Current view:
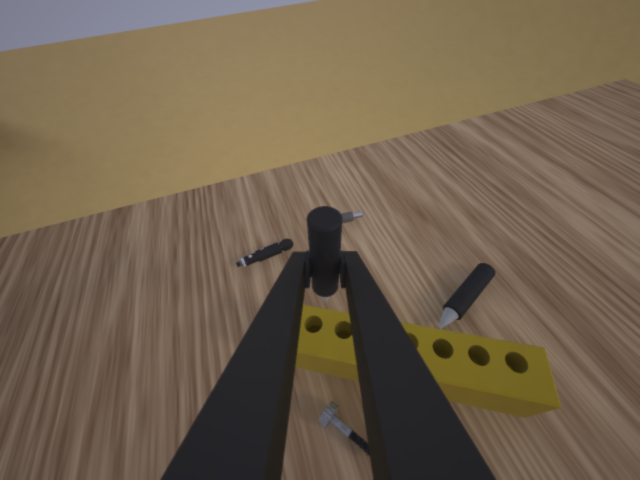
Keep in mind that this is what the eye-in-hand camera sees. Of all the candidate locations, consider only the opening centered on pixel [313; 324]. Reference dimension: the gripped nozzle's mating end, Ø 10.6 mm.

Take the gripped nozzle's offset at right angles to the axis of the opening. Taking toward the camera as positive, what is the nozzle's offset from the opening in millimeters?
-5.6 mm
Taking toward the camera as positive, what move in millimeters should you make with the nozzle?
5.6 mm
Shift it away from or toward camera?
Toward
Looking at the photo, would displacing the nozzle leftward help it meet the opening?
Yes
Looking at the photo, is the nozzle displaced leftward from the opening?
No
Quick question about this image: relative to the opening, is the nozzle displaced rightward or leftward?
It's displaced rightward.
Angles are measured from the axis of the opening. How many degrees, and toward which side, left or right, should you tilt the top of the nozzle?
2.5 degrees, left
